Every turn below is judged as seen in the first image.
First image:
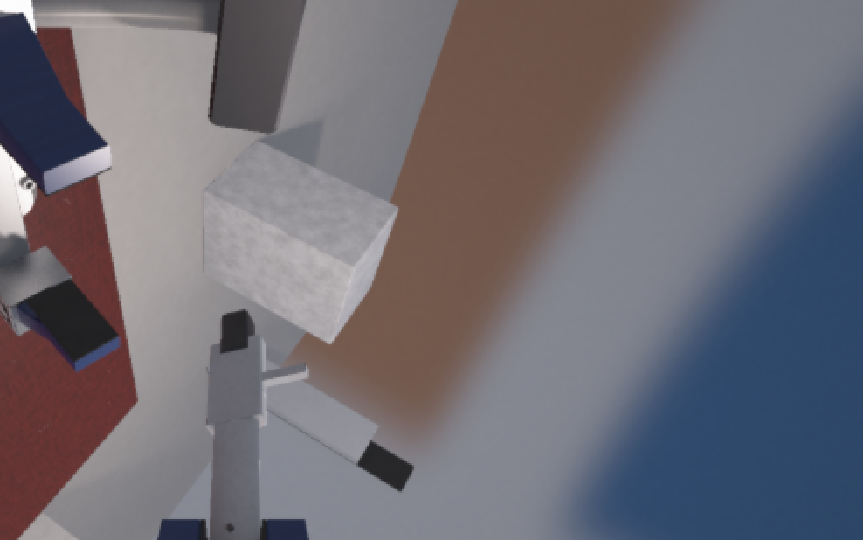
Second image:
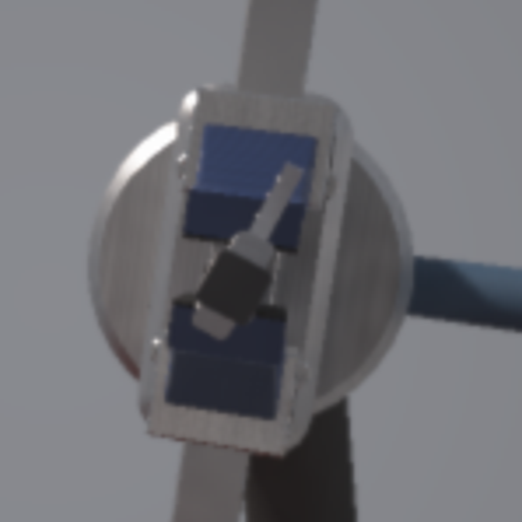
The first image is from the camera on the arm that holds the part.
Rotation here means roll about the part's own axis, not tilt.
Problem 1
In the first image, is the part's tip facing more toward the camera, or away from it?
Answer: away

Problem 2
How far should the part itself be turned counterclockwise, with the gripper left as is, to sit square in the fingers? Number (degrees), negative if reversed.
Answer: -20

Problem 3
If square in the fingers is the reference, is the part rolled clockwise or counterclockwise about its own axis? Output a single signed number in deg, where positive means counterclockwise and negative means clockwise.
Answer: 20

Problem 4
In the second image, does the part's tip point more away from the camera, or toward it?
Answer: toward
